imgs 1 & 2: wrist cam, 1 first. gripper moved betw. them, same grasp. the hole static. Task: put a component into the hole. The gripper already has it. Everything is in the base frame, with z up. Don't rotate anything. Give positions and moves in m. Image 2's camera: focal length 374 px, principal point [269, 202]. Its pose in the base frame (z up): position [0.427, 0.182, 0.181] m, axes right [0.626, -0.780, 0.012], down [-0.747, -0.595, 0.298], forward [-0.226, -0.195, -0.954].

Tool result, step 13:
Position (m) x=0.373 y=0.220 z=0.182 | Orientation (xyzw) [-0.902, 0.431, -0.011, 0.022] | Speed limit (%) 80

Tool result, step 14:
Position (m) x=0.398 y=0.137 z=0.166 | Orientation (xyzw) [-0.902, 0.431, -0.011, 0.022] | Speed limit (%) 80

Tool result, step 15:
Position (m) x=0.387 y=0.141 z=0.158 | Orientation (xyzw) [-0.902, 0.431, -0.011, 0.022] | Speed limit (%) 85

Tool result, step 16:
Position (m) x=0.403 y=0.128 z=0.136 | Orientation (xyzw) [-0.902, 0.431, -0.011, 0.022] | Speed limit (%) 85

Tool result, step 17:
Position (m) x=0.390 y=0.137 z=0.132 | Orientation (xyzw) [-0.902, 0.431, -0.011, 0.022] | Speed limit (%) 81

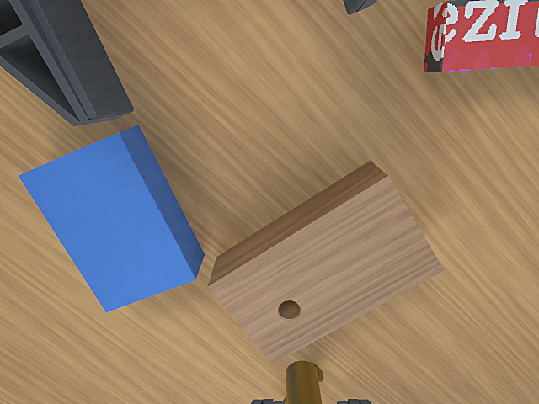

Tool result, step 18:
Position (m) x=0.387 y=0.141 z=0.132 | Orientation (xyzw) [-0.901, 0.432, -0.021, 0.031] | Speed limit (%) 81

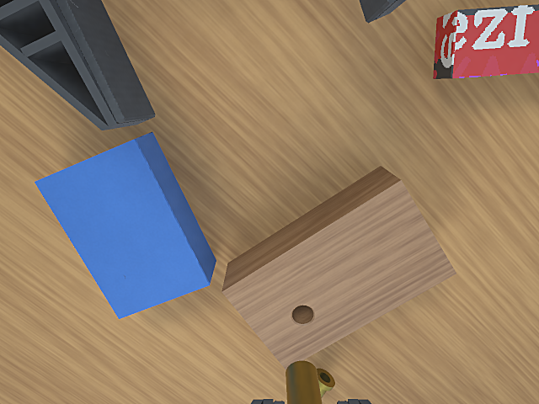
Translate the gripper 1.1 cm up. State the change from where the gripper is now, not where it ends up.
x=0.000 y=0.000 z=0.011
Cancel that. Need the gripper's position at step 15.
x=0.387 y=0.141 z=0.158
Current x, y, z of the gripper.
x=0.387 y=0.141 z=0.132
